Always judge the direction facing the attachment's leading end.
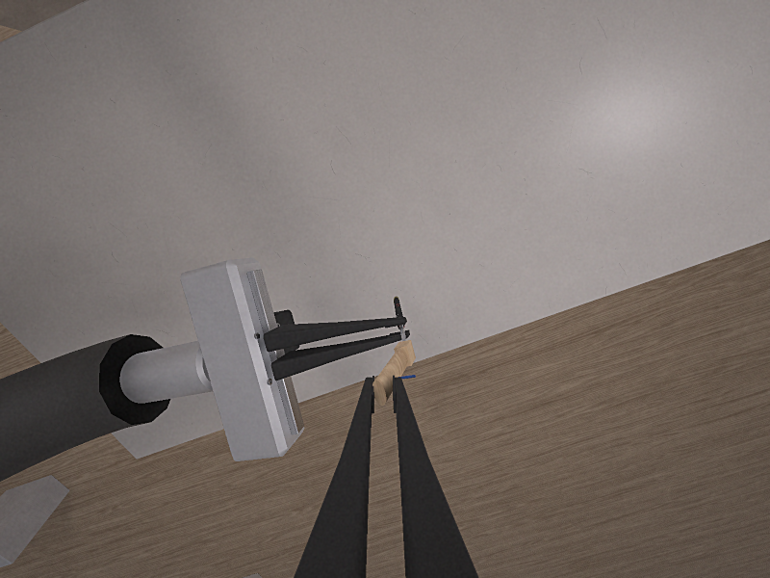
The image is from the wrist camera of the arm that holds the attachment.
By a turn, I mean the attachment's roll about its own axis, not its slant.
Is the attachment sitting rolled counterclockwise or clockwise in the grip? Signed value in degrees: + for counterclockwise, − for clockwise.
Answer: -14.9
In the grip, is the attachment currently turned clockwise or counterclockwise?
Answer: clockwise
